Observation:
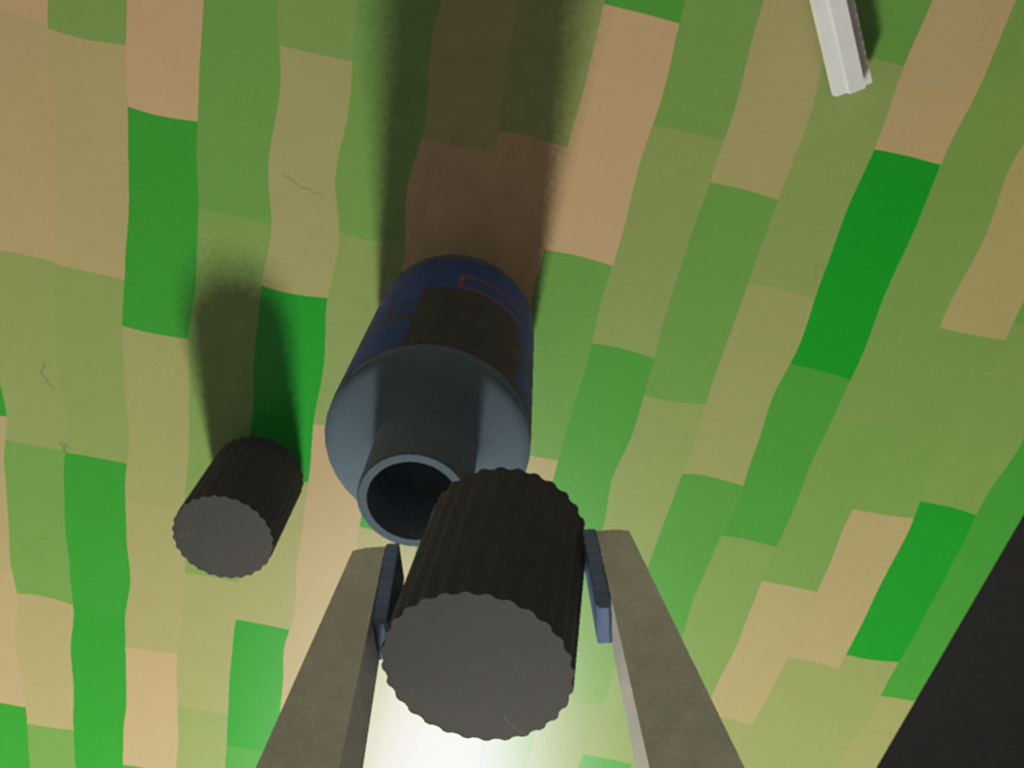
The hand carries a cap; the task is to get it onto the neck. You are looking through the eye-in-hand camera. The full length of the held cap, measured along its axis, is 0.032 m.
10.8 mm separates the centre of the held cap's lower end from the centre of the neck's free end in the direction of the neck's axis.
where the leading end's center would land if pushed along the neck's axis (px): [510, 499]
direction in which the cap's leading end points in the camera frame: [0.13, -0.43, 0.89]
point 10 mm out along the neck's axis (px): [405, 534]
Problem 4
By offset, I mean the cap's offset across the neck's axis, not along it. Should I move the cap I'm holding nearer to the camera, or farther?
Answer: I should move it farther.
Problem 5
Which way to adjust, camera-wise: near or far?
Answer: Far.
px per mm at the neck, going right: 5.4
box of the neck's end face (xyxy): [358, 454, 467, 546]
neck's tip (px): [413, 501]
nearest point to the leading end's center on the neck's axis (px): [404, 537]
